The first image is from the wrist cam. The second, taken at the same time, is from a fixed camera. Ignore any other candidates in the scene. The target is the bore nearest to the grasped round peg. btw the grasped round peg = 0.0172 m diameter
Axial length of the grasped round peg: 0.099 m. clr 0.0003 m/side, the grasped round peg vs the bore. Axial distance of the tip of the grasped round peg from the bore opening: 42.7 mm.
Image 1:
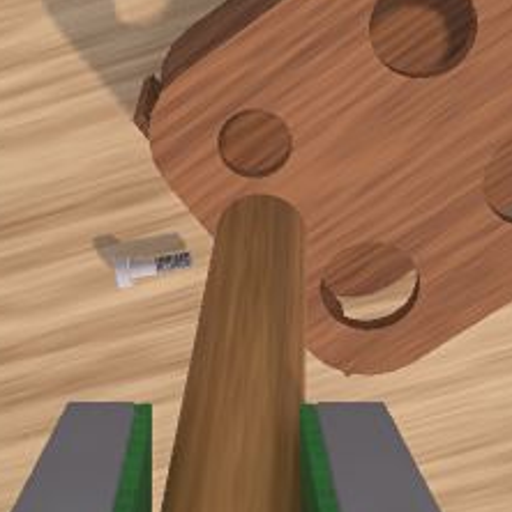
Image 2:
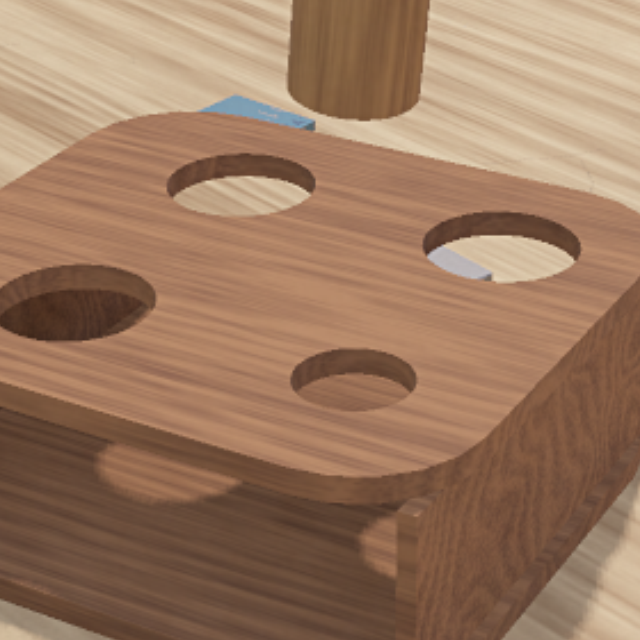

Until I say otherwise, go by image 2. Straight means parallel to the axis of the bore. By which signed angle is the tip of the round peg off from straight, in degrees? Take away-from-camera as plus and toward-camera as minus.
+4°
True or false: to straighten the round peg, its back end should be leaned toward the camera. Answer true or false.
false
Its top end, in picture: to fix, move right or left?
left
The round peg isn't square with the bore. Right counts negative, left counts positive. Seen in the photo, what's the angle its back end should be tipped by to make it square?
5°
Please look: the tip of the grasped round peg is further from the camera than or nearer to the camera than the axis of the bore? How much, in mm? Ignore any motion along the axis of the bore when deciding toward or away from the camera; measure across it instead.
0 mm
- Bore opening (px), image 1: (254, 143)
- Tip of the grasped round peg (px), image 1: (261, 234)
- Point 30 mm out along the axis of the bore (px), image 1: (259, 203)
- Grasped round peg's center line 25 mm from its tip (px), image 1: (253, 317)
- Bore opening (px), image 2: (353, 379)
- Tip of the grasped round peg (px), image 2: (353, 89)
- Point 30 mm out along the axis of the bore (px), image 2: (353, 180)
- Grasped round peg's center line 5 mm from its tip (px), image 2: (356, 53)
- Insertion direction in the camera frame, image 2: [0.01, 0.84, 0.54]
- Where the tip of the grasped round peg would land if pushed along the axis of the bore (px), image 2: (353, 379)
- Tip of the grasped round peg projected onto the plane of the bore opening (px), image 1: (254, 143)
